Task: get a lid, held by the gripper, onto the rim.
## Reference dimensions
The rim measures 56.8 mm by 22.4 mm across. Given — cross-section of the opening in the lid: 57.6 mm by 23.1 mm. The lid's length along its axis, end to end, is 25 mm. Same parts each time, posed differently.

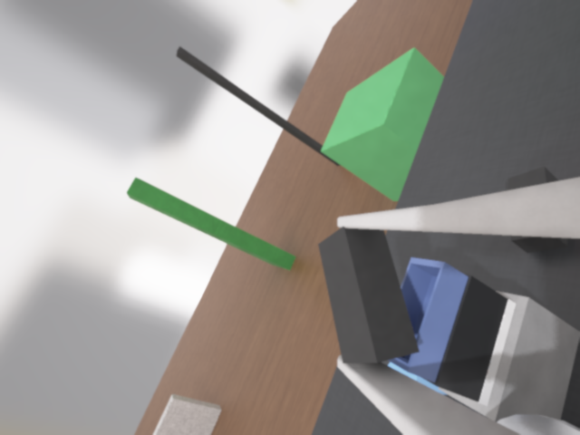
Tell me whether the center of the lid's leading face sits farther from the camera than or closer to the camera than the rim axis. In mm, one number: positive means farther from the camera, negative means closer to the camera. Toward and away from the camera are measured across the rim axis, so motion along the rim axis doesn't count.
5.3

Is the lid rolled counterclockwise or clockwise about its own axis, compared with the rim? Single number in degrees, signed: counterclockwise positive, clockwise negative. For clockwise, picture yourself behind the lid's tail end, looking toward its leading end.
23.1

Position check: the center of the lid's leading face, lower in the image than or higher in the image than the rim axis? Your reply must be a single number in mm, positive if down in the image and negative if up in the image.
-2.6

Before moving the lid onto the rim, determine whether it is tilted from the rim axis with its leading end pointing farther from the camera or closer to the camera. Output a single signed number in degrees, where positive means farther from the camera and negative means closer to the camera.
4.2
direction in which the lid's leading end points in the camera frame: [0.90, 0.00, 0.44]
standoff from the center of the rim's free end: 17.1 mm

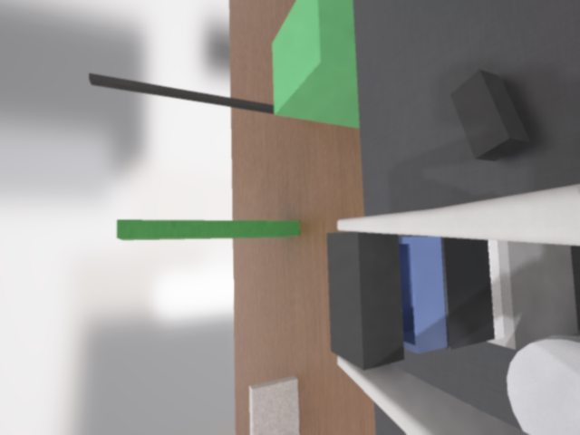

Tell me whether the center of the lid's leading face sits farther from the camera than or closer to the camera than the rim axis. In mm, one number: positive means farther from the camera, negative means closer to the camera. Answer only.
2.2

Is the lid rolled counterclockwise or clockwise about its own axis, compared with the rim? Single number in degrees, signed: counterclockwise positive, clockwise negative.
-0.6

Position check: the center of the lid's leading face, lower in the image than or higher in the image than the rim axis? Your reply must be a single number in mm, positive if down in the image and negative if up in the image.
-1.4

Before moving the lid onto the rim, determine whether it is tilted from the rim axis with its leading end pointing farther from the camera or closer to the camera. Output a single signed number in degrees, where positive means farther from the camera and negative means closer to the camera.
1.2
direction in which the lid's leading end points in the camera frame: [0.90, 0.00, 0.44]
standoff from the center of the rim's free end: 8.5 mm

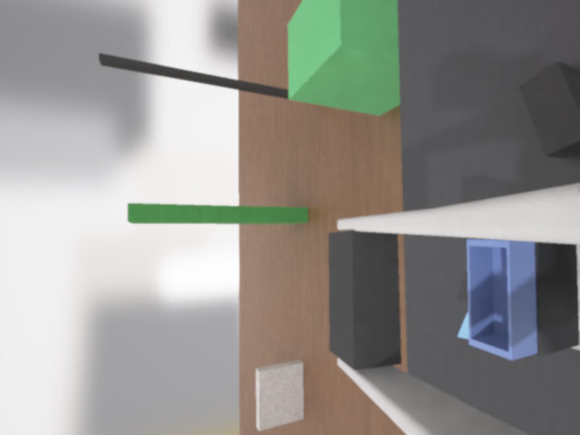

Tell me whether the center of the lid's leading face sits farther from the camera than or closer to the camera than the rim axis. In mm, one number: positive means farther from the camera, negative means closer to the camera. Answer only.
20.5

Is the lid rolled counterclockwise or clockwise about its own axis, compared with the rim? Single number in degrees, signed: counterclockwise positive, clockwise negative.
3.2

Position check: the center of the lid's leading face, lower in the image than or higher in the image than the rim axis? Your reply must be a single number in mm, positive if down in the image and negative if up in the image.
-7.9

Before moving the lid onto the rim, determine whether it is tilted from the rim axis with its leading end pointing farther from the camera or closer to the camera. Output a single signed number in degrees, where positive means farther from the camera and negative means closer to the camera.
-6.0
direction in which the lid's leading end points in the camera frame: [0.96, 0.03, 0.30]
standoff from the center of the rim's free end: 48.4 mm

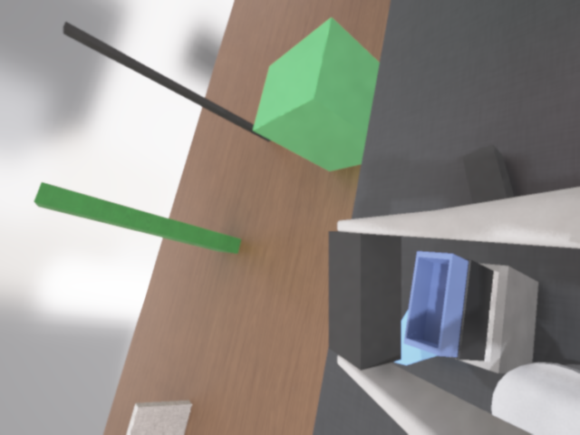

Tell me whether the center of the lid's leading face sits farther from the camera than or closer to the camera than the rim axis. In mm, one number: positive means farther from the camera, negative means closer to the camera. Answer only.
2.6

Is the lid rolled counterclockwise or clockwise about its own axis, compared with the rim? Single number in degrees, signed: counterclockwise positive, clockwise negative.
-2.5

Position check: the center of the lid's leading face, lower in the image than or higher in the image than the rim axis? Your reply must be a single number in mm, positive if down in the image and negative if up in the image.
1.2

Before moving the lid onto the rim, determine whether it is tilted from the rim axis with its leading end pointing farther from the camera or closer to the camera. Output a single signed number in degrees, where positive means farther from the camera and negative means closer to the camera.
-10.9
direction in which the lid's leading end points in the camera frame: [0.90, 0.00, 0.44]
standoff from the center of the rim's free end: 40.1 mm

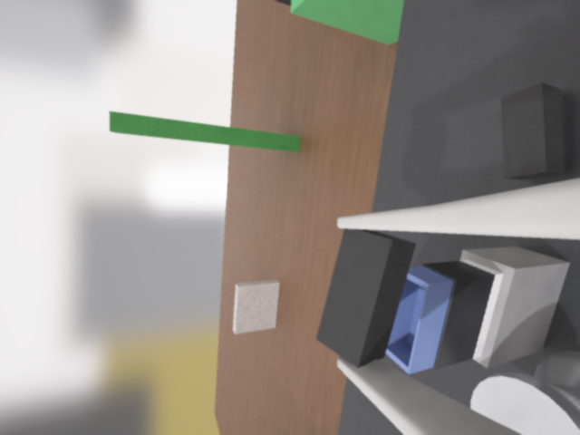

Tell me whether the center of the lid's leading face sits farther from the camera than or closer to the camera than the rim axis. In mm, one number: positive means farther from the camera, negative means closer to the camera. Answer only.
-13.2

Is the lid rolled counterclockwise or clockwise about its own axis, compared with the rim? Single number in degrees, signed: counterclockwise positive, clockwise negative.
2.1

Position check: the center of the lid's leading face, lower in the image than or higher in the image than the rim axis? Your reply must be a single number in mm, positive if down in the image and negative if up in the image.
-17.7

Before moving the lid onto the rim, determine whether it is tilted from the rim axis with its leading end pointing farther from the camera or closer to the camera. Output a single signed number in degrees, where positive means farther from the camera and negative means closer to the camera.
19.5
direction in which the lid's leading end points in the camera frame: [0.71, 0.11, 0.69]
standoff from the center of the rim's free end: 25.2 mm

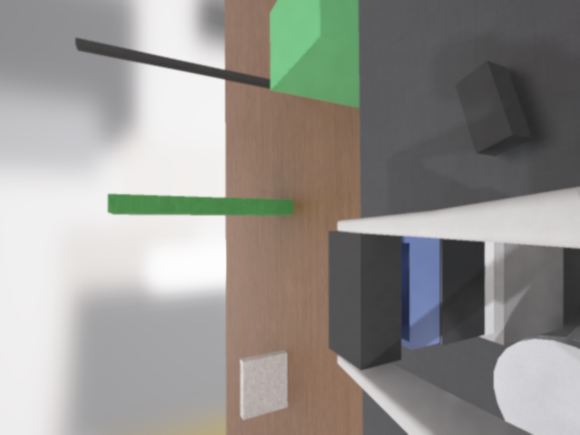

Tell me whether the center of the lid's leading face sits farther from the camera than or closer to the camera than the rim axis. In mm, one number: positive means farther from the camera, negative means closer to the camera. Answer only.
0.0

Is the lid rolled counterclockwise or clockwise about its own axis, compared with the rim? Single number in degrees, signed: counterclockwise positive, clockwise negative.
0.0

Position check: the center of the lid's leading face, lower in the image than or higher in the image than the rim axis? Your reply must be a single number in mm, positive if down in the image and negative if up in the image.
0.0

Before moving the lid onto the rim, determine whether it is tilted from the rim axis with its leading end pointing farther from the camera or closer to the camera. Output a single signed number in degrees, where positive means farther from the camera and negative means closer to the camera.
0.0
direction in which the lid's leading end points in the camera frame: [0.90, 0.00, 0.44]
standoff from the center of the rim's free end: 8.7 mm

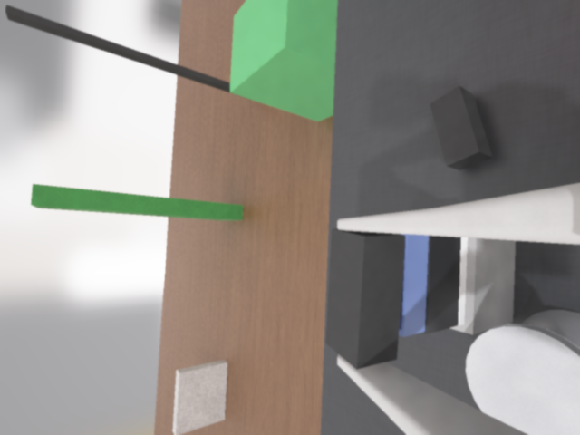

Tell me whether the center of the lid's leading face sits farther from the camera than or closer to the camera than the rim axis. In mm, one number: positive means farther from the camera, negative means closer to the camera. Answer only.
-6.8

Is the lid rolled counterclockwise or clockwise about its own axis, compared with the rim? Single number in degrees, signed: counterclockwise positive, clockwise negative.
-5.3

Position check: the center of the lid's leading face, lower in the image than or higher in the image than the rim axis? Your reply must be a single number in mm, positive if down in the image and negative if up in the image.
4.6

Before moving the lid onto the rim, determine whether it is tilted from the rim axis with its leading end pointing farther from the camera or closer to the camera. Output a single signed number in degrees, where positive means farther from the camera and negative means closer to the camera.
-10.7
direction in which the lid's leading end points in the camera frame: [0.90, 0.00, 0.44]
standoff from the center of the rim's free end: 15.2 mm

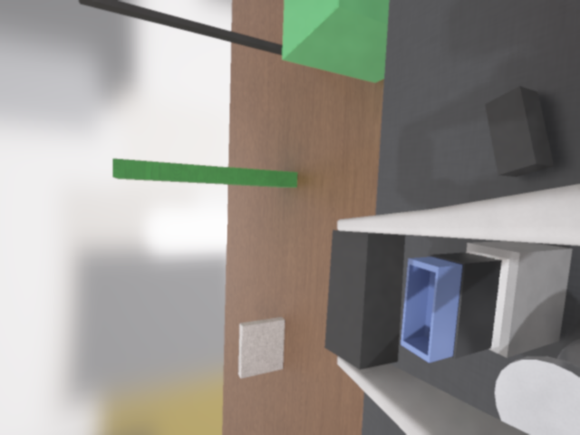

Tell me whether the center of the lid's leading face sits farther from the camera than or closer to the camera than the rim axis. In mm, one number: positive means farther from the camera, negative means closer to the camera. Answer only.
-14.2

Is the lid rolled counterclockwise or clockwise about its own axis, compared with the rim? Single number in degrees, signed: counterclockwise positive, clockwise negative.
6.4

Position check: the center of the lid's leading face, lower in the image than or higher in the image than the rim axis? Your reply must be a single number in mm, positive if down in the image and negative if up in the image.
-11.7

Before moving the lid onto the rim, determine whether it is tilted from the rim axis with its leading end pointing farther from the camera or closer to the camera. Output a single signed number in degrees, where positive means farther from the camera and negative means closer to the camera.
5.0
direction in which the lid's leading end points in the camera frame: [0.87, 0.08, 0.49]
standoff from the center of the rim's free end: 37.0 mm
